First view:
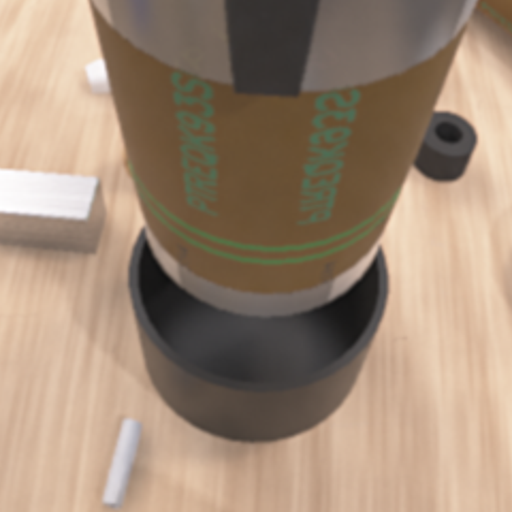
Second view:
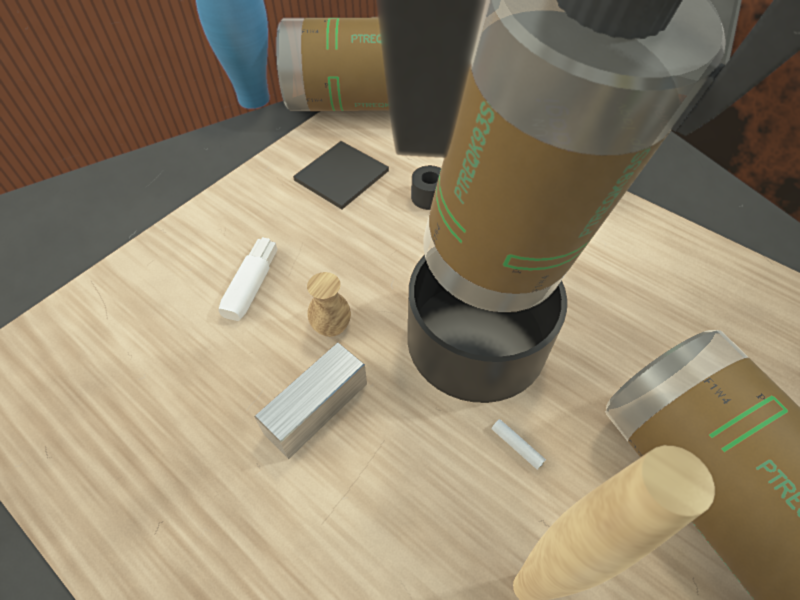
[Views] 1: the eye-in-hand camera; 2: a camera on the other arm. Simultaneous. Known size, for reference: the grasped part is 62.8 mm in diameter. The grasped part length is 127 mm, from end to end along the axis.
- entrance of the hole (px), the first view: [259, 270]
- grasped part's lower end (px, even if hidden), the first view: [264, 205]
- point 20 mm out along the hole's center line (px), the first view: [263, 231]
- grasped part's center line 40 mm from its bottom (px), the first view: [270, 118]
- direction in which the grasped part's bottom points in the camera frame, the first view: [0.01, 0.31, 0.95]
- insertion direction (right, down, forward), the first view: [-0.01, 0.45, 0.89]
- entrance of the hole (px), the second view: [487, 292]
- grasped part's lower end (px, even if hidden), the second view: [492, 251]
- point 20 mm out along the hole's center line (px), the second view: [493, 266]
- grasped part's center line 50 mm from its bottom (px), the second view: [529, 173]
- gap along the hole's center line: 29.2 mm
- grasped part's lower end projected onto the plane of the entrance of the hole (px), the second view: [483, 290]
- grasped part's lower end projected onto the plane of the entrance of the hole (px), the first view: [259, 265]
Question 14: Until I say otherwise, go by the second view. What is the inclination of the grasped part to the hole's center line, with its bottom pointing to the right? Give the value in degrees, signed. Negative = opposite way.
-8
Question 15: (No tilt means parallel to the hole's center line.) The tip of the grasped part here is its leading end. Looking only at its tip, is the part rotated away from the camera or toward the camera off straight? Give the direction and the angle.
Away from the camera, 4°
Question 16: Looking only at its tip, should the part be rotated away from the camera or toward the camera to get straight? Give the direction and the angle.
Toward the camera, 4°
